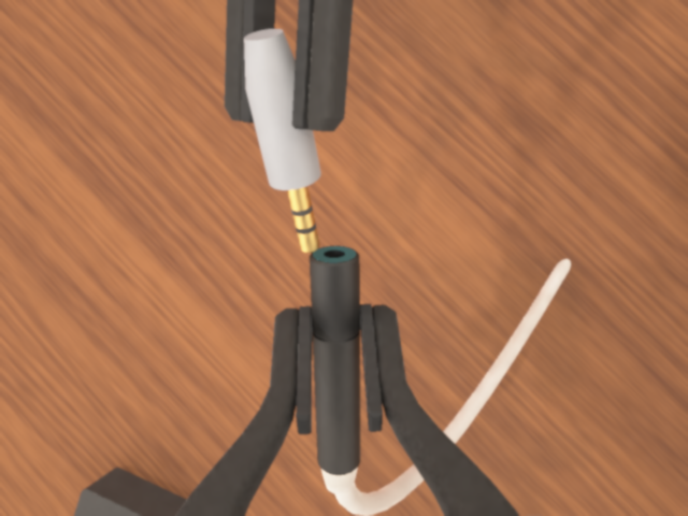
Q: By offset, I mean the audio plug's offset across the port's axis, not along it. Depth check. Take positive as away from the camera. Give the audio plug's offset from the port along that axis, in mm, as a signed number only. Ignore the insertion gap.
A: -0.8

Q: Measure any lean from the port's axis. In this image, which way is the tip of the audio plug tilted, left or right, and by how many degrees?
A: Right, 8 degrees

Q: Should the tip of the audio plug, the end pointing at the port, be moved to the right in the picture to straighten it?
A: No

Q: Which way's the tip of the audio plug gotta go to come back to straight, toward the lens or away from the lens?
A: Toward

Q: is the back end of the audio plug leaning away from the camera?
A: no

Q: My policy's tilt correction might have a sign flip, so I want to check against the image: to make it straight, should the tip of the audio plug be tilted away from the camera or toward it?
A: The tip should be tilted toward the camera.

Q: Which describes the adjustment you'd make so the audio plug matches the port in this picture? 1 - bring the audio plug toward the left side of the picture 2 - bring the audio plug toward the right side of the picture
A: 2
